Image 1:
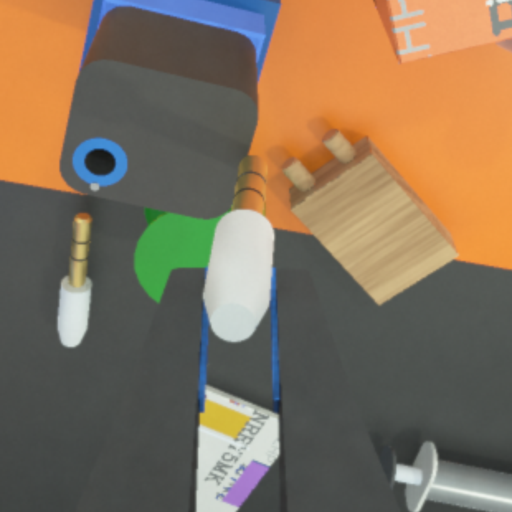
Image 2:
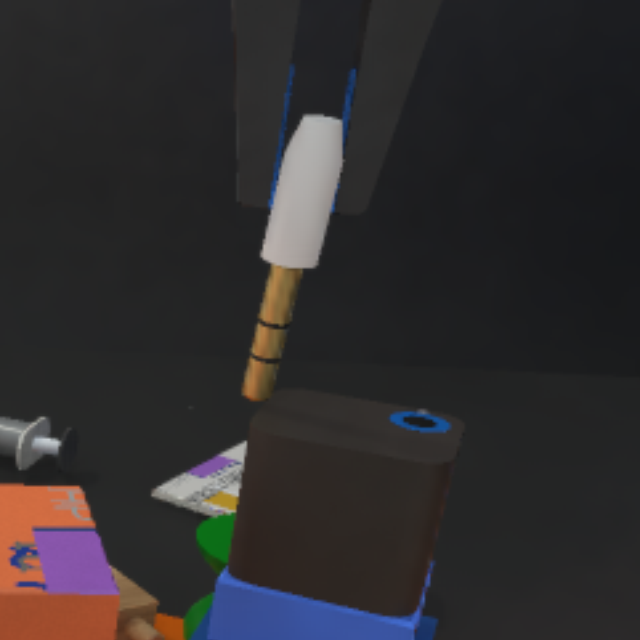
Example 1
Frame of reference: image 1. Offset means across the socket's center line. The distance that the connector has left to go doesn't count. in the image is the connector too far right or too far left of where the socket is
too far right

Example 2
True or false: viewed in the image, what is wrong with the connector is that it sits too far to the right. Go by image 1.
True

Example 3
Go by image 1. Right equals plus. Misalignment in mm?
33.8 mm

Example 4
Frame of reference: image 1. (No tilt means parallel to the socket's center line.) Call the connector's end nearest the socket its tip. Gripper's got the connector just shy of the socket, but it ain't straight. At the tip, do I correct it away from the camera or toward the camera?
Toward

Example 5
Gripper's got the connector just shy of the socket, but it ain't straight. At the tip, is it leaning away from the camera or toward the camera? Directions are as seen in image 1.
Away

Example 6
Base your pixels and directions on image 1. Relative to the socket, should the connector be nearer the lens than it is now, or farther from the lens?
Farther

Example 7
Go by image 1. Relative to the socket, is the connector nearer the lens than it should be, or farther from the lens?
Nearer

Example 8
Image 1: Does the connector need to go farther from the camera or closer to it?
Farther from the camera, by 5.3 mm.

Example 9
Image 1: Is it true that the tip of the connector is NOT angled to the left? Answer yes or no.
yes

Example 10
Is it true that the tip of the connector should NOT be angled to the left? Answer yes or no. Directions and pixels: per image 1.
no
